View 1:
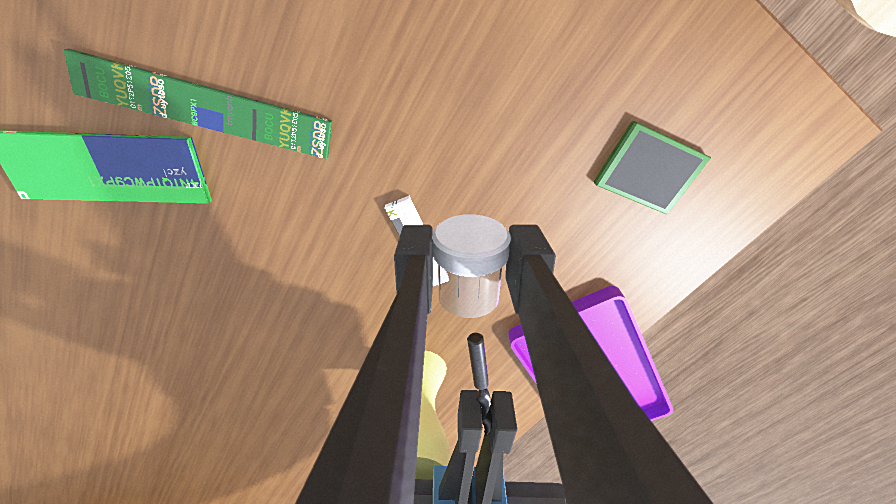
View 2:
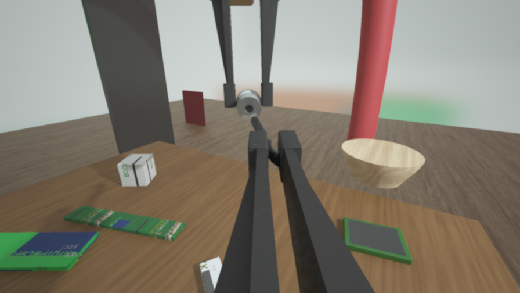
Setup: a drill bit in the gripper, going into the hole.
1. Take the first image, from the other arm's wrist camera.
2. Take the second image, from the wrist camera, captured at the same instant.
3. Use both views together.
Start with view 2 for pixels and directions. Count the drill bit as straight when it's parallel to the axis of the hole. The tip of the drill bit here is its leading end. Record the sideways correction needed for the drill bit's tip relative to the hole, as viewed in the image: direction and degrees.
Right, 8°
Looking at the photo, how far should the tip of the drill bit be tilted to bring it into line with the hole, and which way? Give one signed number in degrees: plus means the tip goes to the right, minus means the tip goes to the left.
8°
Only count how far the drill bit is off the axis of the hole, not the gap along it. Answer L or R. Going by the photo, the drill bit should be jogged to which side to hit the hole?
L
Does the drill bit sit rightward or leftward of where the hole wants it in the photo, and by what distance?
Rightward, 3.0 mm
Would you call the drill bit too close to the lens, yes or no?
No
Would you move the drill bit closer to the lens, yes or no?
Yes
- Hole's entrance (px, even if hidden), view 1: (468, 296)
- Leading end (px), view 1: (475, 337)
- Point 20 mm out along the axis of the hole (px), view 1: (466, 339)
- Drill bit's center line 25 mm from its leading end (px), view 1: (480, 381)
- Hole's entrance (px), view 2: (249, 109)
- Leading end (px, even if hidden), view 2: (254, 120)
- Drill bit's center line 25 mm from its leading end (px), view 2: (261, 133)
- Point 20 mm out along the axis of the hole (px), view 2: (249, 116)
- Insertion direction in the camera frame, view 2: [-0.07, -0.43, 0.90]
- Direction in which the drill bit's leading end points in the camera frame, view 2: [-0.20, -0.41, 0.89]
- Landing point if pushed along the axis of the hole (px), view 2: (253, 111)
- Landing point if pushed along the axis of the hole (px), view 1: (478, 292)
